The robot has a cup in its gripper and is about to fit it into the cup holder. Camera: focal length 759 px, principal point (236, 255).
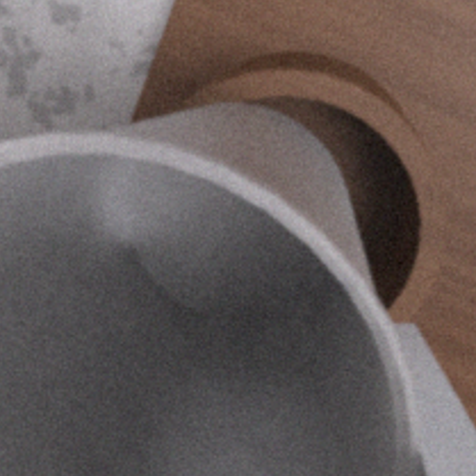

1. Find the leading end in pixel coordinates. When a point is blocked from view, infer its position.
(234, 218)
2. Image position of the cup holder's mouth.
(283, 232)
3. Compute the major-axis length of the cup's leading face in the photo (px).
228 px
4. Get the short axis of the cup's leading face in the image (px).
215 px
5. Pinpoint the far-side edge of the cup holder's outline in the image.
(249, 348)
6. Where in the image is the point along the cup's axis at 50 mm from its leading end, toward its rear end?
(187, 298)
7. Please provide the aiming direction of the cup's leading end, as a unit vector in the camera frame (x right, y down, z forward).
[0.16, -0.33, 0.93]
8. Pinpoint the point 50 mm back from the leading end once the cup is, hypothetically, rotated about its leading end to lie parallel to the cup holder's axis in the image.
(202, 300)
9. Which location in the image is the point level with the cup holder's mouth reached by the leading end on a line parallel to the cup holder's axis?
(235, 216)
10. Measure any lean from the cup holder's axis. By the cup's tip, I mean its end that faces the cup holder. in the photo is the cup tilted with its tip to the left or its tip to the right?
right
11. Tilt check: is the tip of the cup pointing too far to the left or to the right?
right
